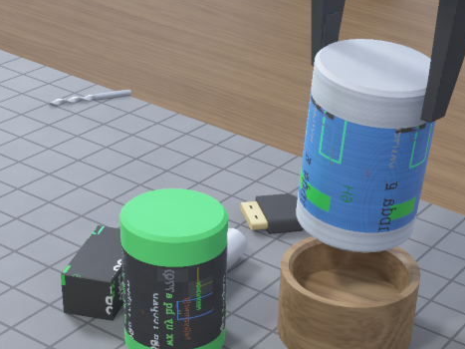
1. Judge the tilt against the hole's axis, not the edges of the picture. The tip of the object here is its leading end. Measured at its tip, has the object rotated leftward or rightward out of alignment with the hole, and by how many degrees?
Leftward, 3°
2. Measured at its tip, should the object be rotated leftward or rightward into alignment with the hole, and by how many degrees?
Rightward, 3°
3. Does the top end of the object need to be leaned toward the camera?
No
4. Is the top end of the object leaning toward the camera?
Yes
